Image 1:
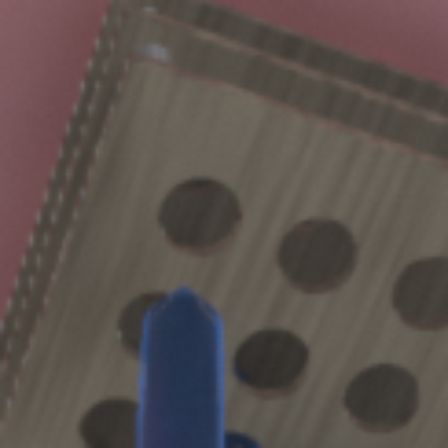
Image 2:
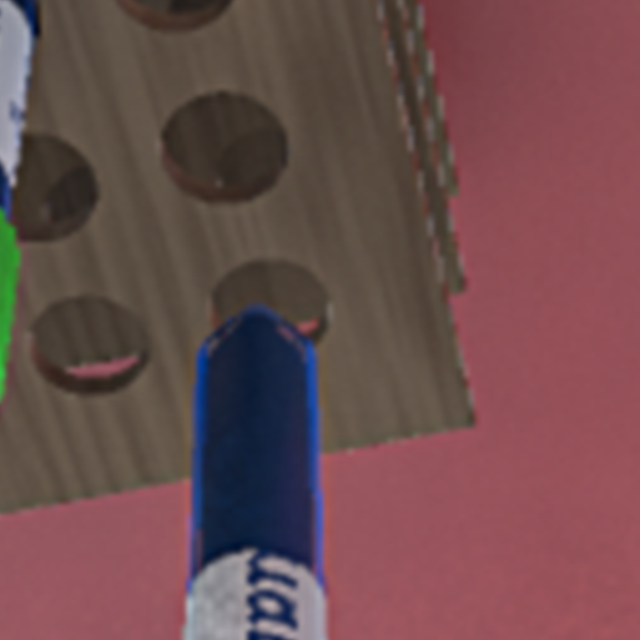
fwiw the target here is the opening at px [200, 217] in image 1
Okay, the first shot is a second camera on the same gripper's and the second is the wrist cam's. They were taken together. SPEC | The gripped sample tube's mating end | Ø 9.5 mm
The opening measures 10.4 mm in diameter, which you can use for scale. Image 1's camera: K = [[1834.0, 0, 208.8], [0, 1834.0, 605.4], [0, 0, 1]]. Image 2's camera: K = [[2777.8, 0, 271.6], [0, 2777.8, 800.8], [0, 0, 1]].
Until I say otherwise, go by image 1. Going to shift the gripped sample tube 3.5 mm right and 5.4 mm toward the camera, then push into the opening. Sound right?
No. Tilt the gripped sample tube's tail end 5° right and 4° toward the camera, pivoting on its tip. Then make that move, and push it straight in.
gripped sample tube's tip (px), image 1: x=183, y=295
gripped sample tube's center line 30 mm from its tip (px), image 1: x=180, y=429
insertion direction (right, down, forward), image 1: [-0.07, -0.55, 0.83]
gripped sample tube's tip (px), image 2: x=256, y=316
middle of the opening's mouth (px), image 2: x=270, y=311
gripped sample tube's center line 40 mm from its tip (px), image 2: x=255, y=597
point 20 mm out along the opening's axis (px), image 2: x=268, y=456
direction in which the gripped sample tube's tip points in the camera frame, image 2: [0.00, -0.62, 0.78]
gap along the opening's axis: 10.1 mm
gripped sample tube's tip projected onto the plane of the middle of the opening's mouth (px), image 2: x=258, y=246
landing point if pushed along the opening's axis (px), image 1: x=178, y=262
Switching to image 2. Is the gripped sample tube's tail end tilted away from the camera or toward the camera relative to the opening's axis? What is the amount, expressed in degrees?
toward, 6°
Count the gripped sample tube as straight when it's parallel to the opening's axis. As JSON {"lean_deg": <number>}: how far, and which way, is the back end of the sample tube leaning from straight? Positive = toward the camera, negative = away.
{"lean_deg": 6}
